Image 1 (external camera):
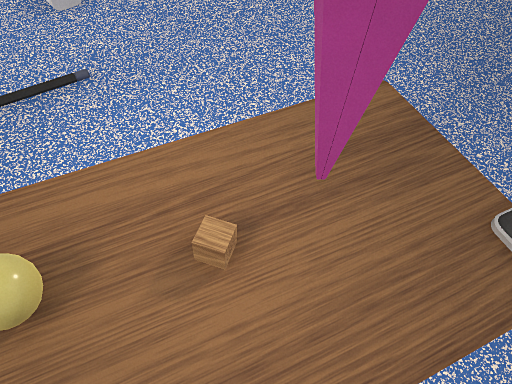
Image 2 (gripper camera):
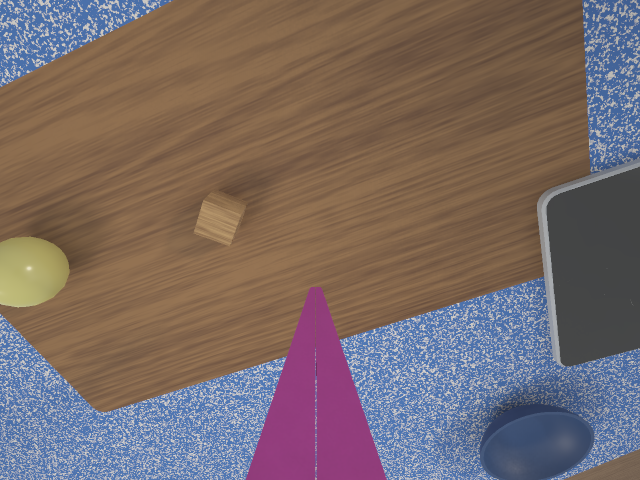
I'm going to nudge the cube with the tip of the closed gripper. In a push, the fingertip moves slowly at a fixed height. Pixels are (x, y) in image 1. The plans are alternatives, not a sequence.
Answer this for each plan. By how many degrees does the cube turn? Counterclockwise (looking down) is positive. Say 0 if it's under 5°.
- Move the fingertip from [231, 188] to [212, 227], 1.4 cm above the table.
15
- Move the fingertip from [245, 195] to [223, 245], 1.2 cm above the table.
-29
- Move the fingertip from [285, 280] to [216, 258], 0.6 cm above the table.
-31
